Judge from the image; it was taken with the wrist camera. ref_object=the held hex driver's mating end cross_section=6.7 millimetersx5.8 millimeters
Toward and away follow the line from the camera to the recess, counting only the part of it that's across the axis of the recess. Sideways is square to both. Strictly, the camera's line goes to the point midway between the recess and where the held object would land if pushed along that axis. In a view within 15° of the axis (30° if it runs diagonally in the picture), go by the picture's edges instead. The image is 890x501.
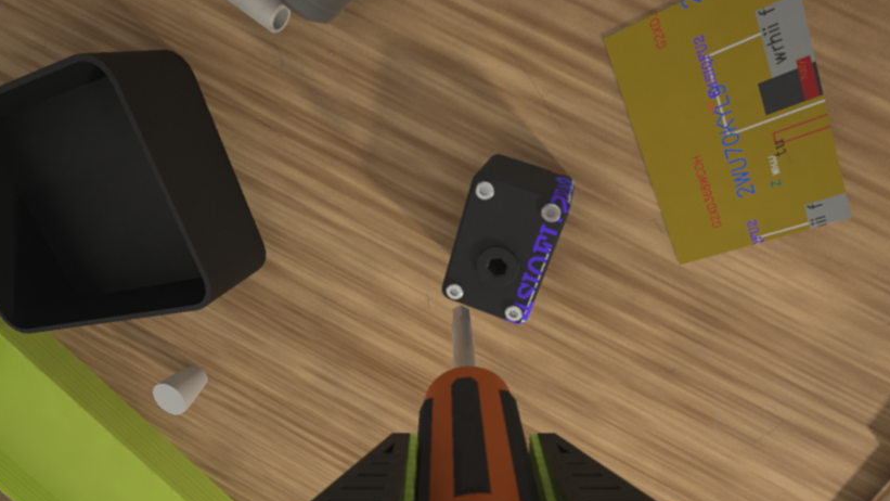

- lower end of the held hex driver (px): [460, 313]
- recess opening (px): [496, 267]
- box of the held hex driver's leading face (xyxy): [452, 304, 469, 321]
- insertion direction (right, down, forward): [0.28, -0.40, 0.87]
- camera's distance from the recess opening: 18.2 cm
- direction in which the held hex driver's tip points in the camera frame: [0.00, -0.31, 0.95]
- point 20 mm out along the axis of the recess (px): [484, 293]
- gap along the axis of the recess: 9.7 mm
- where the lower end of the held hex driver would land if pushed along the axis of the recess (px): [467, 300]

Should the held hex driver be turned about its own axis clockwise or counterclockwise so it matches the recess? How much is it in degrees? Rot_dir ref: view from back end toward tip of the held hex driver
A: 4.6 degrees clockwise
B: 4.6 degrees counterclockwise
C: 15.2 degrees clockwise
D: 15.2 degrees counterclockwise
C

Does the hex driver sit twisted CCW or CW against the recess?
It sits twisted 15.2° CCW.

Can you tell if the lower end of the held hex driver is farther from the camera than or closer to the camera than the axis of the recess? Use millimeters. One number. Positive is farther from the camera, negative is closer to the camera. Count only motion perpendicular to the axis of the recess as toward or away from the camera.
+17.4

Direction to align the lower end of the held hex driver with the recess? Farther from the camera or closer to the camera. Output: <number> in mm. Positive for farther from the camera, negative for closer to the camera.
-17.4

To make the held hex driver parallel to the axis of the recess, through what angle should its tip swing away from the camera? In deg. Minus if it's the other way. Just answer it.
-12.2

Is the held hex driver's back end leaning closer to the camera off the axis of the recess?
yes

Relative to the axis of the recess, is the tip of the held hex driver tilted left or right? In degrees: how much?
left, 12.4 degrees

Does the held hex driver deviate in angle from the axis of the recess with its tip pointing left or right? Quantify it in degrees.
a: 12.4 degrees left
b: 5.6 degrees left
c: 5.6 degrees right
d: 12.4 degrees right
a
